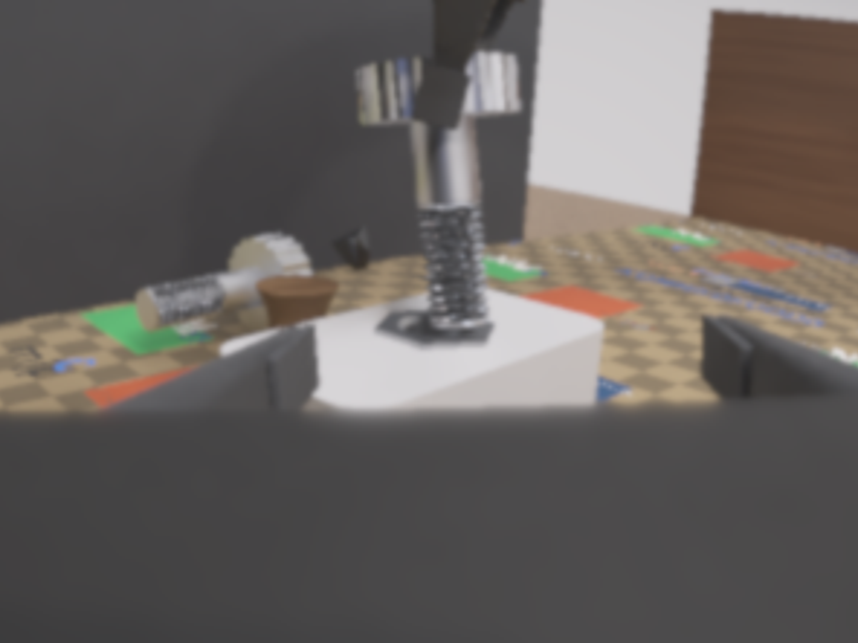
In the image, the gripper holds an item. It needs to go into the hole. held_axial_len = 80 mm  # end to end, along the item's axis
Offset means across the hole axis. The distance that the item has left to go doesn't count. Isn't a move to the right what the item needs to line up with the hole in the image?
No
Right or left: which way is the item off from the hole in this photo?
It's off to the right.
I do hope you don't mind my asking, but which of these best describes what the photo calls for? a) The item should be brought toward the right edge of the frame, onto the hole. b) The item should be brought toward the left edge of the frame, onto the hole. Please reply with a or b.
b
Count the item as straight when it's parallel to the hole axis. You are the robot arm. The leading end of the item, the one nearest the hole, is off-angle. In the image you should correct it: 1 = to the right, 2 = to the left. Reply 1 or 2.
2
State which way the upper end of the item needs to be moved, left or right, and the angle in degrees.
Right, 9 degrees
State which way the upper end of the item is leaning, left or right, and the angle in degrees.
Left, 9 degrees
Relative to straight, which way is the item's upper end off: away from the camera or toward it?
Its upper end is off away from the camera.
